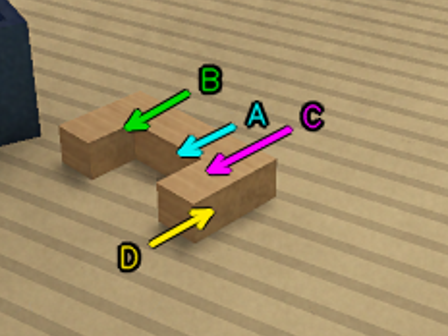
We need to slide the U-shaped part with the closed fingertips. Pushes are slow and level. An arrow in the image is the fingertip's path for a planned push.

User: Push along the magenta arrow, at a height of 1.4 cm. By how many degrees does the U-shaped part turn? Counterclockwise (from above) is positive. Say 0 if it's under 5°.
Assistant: -26
